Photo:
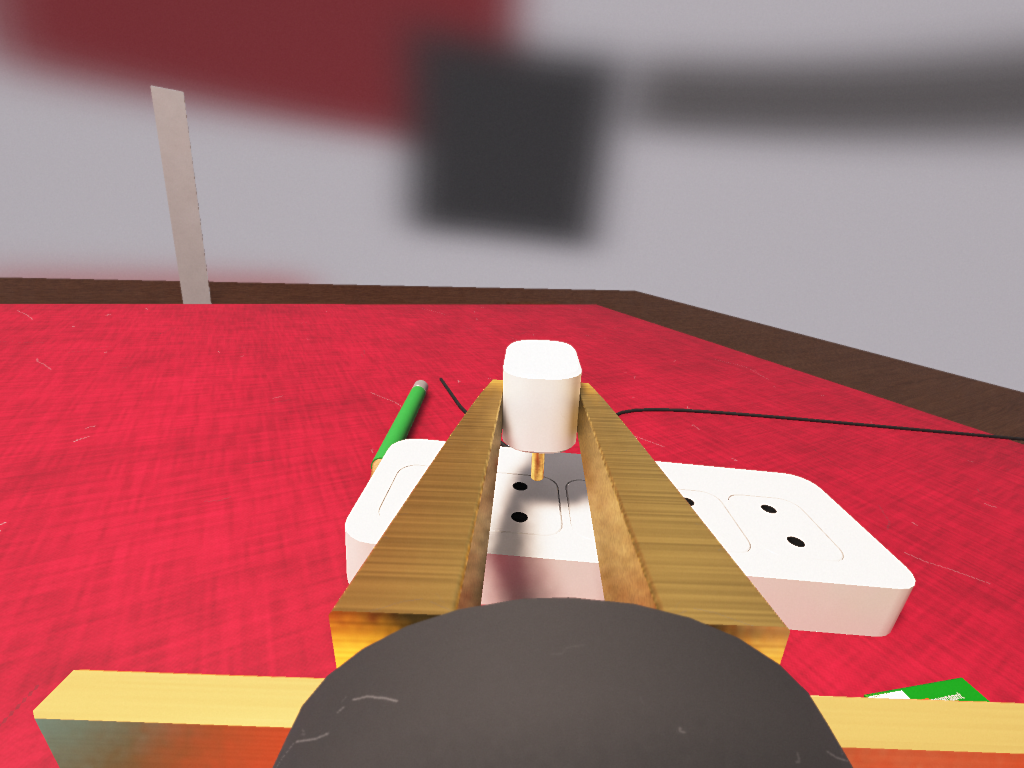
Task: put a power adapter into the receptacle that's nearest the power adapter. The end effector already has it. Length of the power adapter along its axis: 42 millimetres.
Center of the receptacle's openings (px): (519, 500)
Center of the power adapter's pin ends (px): (536, 464)
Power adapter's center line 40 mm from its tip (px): (541, 360)
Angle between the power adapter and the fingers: 90°
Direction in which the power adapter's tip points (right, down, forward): [-0.03, 0.94, 0.35]
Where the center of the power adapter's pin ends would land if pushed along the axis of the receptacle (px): (533, 489)
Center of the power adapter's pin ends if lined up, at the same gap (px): (522, 474)
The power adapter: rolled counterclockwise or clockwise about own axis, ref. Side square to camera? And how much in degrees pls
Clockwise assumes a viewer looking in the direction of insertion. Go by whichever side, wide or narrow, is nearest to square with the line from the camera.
Counterclockwise, 2°
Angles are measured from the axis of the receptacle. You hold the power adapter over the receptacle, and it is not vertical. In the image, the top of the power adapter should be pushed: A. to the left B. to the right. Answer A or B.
B
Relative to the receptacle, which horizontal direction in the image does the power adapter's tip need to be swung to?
Left
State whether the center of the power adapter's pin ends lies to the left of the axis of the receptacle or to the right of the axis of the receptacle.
Right
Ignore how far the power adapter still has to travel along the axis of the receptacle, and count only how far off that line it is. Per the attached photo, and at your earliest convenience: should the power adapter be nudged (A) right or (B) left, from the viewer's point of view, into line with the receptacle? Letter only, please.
B
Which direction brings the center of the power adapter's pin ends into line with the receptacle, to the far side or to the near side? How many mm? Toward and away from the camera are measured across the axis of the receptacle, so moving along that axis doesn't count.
Near side, 8.3 mm
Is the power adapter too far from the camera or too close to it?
Too far from the camera, by 8.3 mm.
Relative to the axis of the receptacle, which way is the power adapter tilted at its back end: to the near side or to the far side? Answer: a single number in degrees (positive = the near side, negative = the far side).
1
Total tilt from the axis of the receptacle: 4°
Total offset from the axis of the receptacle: 9.4 mm
